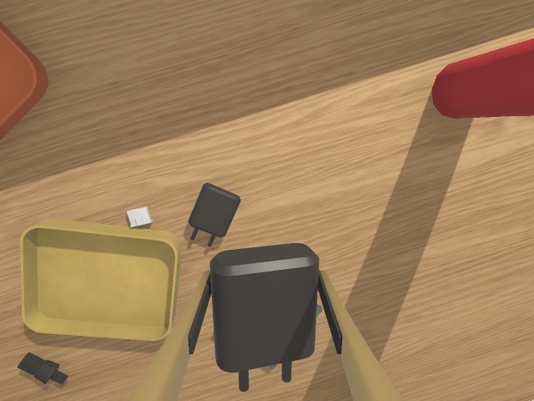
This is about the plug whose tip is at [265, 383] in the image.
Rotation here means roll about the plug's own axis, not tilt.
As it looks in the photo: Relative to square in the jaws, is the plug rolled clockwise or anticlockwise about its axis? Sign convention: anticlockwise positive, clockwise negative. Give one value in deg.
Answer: +14

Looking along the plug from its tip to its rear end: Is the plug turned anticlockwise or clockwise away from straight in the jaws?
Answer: Clockwise
